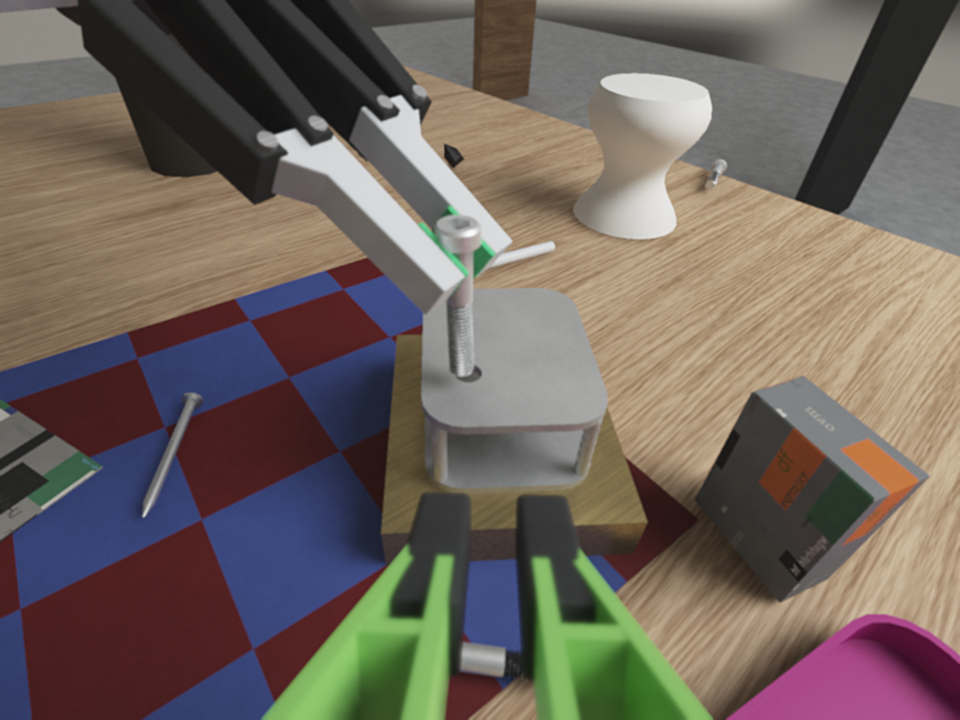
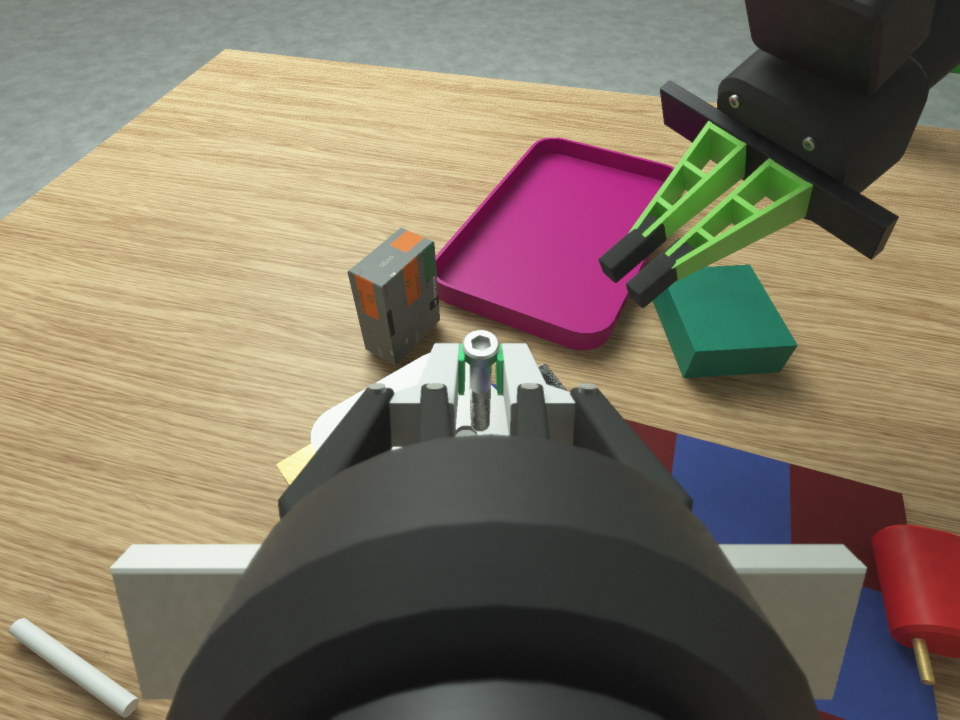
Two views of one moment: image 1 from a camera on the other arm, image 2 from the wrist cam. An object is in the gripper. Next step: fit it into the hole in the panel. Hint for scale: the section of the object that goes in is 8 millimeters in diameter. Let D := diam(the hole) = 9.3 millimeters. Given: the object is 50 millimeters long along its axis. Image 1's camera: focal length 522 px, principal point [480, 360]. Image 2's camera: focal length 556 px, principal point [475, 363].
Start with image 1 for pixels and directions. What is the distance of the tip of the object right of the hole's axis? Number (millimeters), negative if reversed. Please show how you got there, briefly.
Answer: Leading end at [461, 369], hole at [468, 373]
Gap along the axis ≈ 6.5 mm
Pushed straight in, it lands at [461, 383]
Its miss has a component of 6.7 px left
Scale that way ≈ 2.99 px/mm
Offset = 6.7 / 2.99 = 2.2 mm
Answer: -2.2
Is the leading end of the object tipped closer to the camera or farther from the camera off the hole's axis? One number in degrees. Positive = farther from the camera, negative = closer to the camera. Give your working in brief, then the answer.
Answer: Leading end at [461, 369]
50 mm back along its center line: [457, 224]
If it were straight, that would be at [463, 226]
The difference has a component of 1.8 px farther from the camera
At about 1.78 px/mm, that's 1.8 / 1.78 = 1.0 mm
Its top leans asin(1.0 / 50) = 1° that way, so its leading end points closer to the camera
Answer: -1
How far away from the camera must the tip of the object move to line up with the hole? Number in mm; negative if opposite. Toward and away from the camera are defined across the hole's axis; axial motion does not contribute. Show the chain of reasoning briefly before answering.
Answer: Image 1: leading end at [461, 369], hole at [468, 373]
Image 2: leading end at [480, 423], hole at [465, 434]
Let g be the gap along the axis, d the offset away from image 1's camera, and s the offset to the right in image 1
s ≈ -2.3 mm
In image 1 it looks 1.1 mm out along the axis: 0.74 g + 0.68 d + 0.01 s = 1.1
In image 2 it looks 4.3 mm out along the axis: 0.53 g - 0.45 d + 0.71 s = 4.3
Solving: g = 6.5 mm, d = -5.5 mm
Answer: 5.5
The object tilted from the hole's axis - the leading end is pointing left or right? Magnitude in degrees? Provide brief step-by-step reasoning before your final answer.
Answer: Leading end at [461, 369]
50 mm back along its center line: [457, 224]
If it were straight, that would be at [463, 226]
The difference has a component of 6.2 px left
At about 3.85 px/mm, that's 6.2 / 3.85 = 1.6 mm
Its top leans asin(1.6 / 50) = 2° that way, so its leading end points right
Answer: Right, 2 deg
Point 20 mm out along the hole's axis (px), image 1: [469, 325]
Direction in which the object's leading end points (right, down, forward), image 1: [0.00, 0.77, 0.64]
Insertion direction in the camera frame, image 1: [-0.04, 0.75, 0.66]
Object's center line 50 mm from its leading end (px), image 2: [480, 343]
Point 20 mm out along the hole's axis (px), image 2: [465, 406]
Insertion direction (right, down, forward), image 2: [0.00, 0.64, 0.77]
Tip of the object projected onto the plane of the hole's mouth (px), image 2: [479, 432]
